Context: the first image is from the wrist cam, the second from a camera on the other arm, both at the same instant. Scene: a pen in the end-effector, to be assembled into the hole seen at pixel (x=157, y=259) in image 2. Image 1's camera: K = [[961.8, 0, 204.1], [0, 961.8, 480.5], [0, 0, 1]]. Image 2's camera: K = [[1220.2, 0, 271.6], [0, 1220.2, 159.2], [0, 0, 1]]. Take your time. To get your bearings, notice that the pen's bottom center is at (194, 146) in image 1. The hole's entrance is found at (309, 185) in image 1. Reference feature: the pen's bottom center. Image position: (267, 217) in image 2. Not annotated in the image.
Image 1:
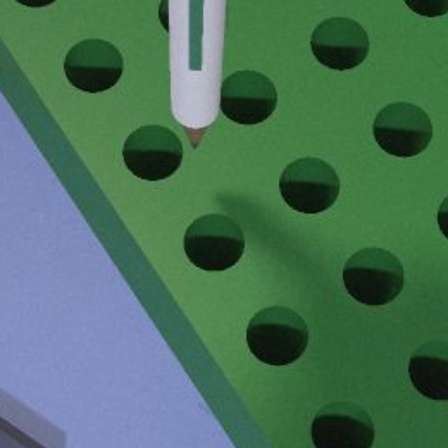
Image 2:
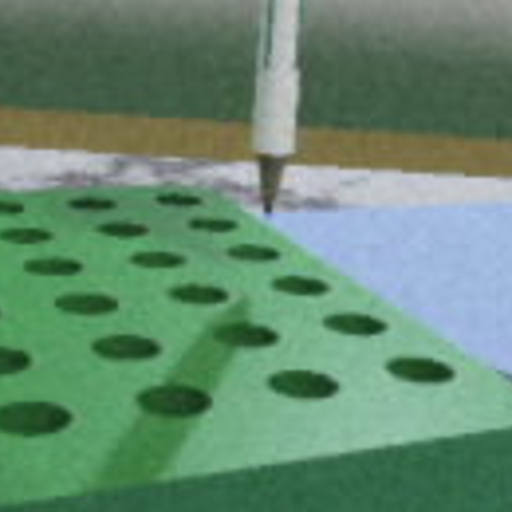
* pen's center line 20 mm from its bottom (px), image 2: (275, 108)
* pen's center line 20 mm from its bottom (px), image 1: (196, 76)
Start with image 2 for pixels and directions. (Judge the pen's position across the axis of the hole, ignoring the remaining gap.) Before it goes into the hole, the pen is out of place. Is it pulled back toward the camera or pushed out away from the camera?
Pulled back
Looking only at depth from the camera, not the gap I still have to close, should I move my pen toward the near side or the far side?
Toward the far side.
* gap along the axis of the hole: 10.6 mm
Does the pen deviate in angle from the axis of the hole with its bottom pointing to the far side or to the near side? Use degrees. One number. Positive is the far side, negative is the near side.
-1
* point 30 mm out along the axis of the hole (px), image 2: (166, 100)
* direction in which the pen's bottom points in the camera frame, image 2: [-0.07, 0.98, 0.20]
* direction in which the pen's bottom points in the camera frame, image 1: [-0.02, 0.16, 0.99]
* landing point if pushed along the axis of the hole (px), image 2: (263, 273)
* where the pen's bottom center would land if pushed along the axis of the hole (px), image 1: (194, 178)
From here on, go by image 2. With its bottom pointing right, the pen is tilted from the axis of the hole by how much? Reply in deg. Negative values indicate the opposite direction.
0
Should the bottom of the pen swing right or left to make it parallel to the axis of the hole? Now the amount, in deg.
0°
